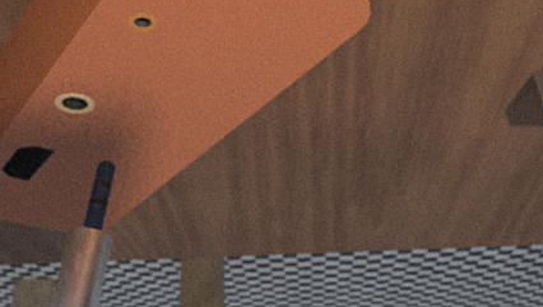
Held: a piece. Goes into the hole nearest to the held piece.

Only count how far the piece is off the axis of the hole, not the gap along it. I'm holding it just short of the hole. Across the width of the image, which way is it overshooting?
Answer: To the left.
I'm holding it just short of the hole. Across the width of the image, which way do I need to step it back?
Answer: To the right.
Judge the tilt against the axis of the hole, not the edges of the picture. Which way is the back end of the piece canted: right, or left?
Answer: It's canted left.
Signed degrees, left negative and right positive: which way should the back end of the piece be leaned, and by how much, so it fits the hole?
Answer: +6°
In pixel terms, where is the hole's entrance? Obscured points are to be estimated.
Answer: [142, 22]
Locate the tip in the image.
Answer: [107, 163]
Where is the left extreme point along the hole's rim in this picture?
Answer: [133, 21]
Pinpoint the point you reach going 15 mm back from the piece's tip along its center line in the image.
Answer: [89, 241]
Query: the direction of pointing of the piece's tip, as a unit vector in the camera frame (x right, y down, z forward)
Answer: [0.11, -0.78, 0.62]
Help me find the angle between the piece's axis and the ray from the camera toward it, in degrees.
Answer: 67 degrees
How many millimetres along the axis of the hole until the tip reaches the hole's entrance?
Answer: 34 mm
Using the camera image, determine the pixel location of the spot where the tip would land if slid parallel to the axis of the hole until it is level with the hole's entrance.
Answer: [122, 22]
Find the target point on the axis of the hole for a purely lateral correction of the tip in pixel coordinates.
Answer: [130, 163]
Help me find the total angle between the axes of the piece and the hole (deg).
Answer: 7 degrees
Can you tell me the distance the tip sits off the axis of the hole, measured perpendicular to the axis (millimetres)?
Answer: 4 mm
